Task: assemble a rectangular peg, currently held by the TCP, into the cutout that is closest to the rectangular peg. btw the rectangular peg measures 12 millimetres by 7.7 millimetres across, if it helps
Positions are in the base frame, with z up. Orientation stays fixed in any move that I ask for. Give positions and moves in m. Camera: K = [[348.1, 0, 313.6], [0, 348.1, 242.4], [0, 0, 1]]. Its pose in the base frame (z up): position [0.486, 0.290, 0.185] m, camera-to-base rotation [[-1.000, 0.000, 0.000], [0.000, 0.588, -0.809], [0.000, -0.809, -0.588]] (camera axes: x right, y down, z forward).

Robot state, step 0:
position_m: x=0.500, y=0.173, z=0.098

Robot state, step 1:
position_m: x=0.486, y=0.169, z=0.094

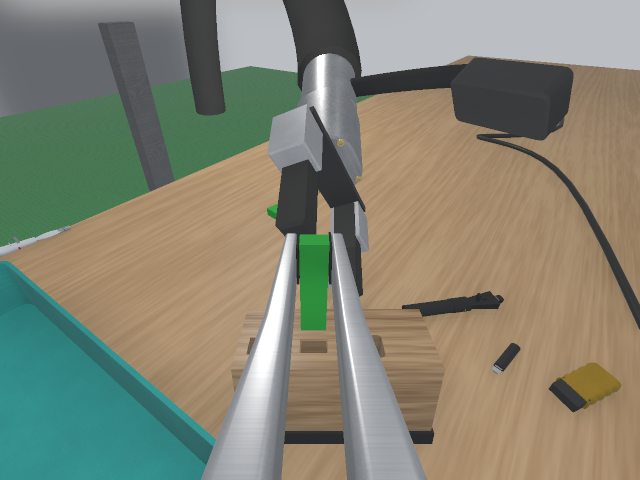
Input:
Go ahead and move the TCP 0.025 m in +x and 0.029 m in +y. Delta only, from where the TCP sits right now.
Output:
x=0.025, y=0.029, z=0.000
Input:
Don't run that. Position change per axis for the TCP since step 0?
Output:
x=-0.014, y=-0.004, z=-0.004
